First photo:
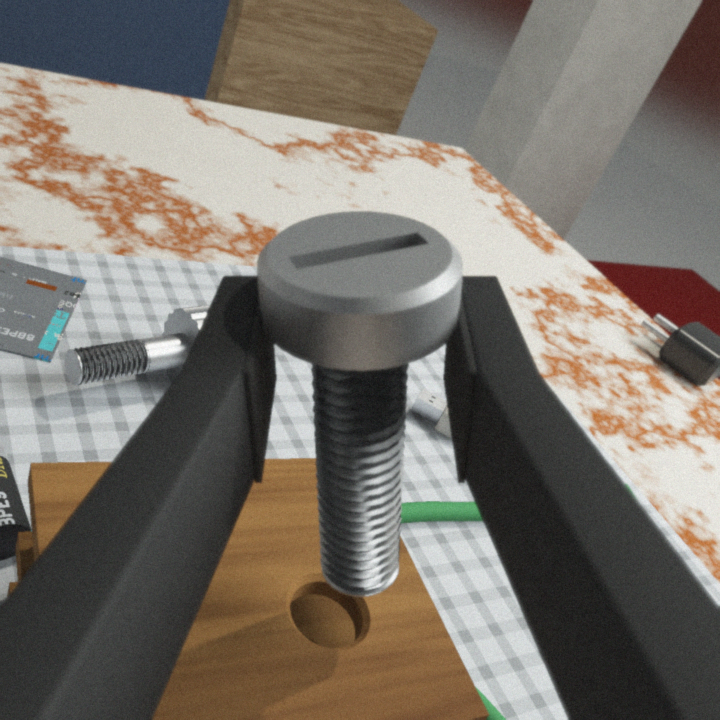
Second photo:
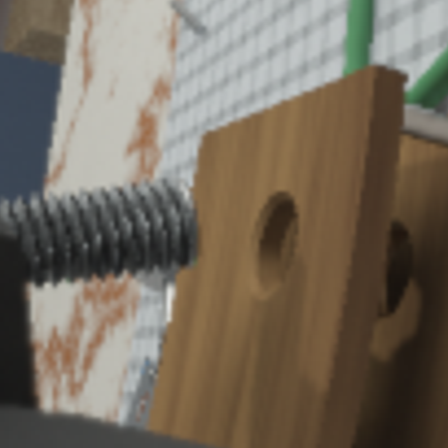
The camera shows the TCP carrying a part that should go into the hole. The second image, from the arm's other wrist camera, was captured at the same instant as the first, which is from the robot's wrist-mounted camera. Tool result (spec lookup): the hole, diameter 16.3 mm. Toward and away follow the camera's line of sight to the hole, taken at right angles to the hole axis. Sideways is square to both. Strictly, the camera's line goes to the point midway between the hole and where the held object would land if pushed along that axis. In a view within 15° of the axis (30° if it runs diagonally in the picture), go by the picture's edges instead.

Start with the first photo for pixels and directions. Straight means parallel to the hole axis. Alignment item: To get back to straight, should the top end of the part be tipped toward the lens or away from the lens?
The top end should be tipped 8.6° away from the lens.

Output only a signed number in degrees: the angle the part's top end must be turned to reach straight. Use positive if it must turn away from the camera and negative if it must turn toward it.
8.6

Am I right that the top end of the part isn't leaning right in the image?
Yes

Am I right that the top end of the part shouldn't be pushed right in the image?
No

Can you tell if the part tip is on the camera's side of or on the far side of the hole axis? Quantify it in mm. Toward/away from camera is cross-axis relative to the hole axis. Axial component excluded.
camera's side, 1 mm
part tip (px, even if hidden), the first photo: [359, 566]
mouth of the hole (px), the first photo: [328, 610]
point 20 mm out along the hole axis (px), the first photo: [362, 549]
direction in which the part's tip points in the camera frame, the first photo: [0.00, 0.81, 0.58]
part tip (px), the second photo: [187, 222]
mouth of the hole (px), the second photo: [271, 245]
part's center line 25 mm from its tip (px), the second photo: [37, 242]
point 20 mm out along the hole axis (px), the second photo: [164, 220]
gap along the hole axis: 16 mm
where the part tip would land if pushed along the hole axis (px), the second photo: [275, 242]
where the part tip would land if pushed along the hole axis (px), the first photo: [332, 615]
